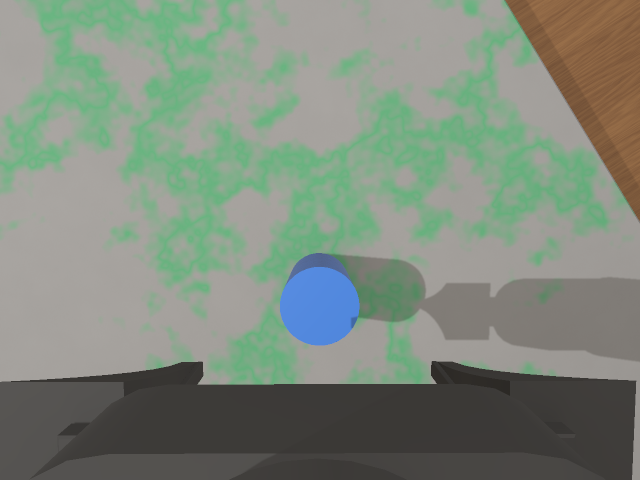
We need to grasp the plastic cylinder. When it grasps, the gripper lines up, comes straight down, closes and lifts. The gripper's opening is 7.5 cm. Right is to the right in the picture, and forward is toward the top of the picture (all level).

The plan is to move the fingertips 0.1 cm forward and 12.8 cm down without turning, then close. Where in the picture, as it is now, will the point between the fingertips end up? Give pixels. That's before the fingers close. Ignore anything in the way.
(317, 294)

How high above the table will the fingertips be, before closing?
4.7 cm

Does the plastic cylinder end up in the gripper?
Yes
